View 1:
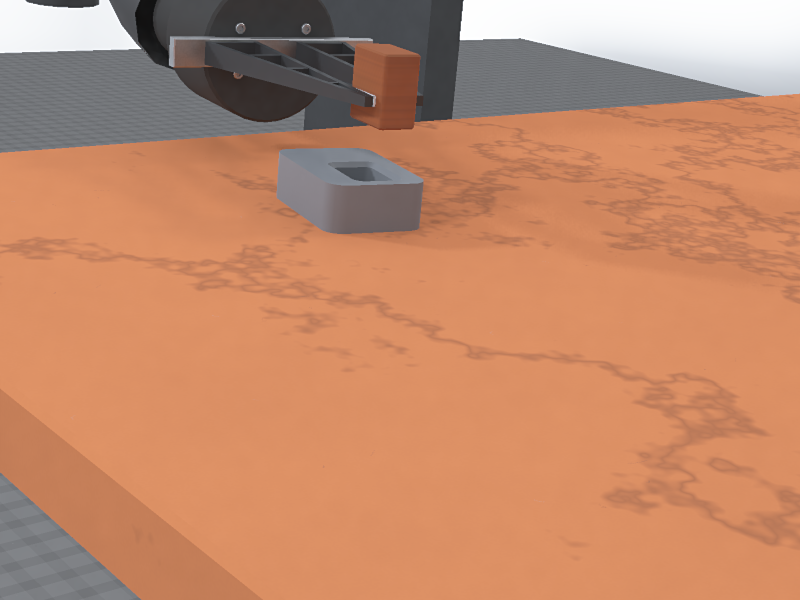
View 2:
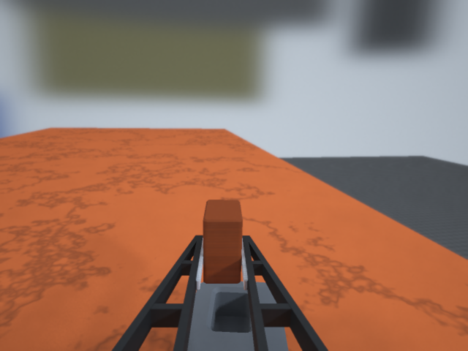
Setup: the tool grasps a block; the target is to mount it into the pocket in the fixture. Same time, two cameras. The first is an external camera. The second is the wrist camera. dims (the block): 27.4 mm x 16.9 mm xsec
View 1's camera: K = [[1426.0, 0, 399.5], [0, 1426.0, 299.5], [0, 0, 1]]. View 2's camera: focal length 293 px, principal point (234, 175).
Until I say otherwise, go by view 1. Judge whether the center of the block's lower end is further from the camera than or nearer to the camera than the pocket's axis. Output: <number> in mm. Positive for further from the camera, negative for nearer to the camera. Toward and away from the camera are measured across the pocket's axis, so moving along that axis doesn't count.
1

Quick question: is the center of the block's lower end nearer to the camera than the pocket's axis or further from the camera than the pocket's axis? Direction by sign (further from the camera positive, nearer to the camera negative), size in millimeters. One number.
1

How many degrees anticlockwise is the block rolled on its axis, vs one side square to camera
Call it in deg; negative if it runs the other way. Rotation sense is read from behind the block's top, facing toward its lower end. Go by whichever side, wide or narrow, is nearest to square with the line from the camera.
29.9

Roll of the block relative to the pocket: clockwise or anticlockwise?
Anticlockwise

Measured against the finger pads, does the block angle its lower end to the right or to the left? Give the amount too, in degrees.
0.0°
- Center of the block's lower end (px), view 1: (381, 123)
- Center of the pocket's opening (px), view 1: (364, 171)
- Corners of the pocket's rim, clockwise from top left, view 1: (330, 163), (370, 162), (399, 179), (358, 180)
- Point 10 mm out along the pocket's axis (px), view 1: (366, 147)
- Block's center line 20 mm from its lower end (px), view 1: (385, 75)
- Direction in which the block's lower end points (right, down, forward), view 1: [-0.09, 0.95, 0.31]
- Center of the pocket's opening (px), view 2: (231, 307)
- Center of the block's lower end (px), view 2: (222, 268)
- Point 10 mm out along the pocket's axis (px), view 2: (232, 289)
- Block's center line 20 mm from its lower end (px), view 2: (222, 230)
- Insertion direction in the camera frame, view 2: [-0.02, 0.97, 0.24]
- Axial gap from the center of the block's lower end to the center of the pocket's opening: 21 mm
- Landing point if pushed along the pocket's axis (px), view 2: (221, 304)
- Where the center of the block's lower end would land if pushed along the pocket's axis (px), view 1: (377, 171)

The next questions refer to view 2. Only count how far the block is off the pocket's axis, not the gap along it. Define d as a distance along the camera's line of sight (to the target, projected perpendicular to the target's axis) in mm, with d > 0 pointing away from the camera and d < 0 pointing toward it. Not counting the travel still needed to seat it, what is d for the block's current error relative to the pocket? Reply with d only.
2
